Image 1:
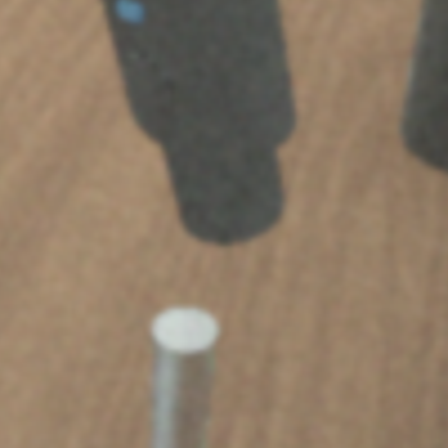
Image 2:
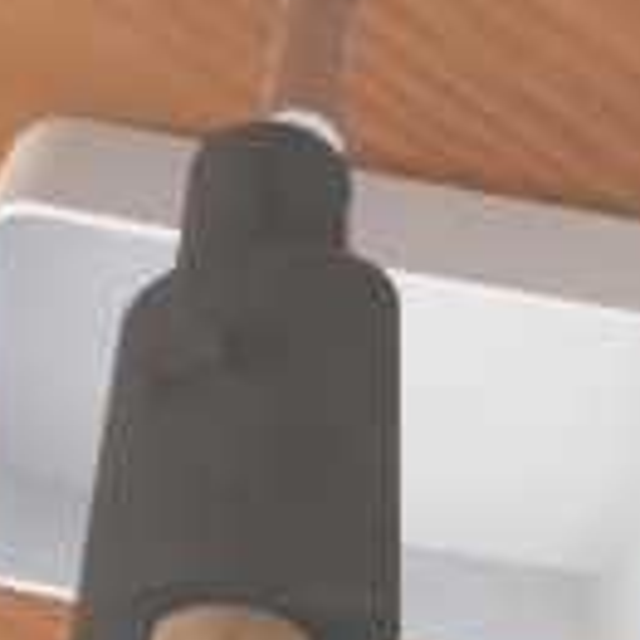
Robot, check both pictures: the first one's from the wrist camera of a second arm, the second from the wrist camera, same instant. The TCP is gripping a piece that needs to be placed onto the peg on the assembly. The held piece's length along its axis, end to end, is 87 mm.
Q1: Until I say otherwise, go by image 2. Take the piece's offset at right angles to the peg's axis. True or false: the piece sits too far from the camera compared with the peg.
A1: False

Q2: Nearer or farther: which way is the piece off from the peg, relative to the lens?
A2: Nearer

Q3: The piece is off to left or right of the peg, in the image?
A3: Left

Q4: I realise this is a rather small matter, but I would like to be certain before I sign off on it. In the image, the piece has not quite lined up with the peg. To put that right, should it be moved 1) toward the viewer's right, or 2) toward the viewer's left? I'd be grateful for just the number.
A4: 1

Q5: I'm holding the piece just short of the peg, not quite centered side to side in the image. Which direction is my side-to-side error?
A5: Leftward.

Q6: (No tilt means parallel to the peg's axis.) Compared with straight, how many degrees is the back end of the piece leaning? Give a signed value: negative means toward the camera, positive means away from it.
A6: +15°

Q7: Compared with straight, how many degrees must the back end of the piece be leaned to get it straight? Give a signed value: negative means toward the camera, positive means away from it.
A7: -15°

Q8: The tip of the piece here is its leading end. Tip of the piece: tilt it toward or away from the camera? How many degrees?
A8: Away, 15°

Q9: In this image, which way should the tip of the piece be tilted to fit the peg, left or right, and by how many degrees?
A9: Right, 3 degrees

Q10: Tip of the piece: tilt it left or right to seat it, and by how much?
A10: Right by 3°
